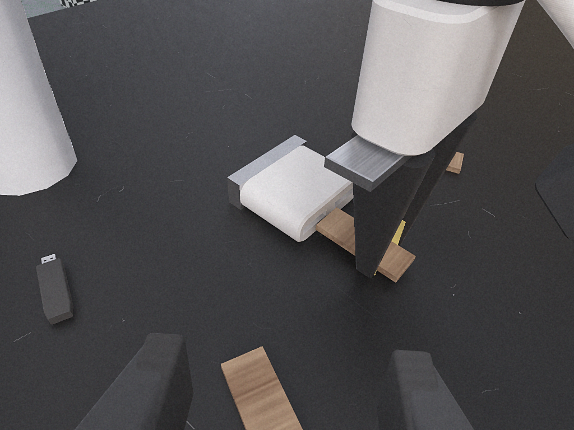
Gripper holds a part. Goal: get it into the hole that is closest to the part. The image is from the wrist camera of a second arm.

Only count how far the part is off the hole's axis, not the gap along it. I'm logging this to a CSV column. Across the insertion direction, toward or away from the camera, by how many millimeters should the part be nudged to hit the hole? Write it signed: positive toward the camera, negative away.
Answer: 7.2
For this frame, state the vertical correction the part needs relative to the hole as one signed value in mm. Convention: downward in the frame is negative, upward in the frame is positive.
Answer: -6.2 mm
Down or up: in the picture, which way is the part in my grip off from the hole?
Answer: up
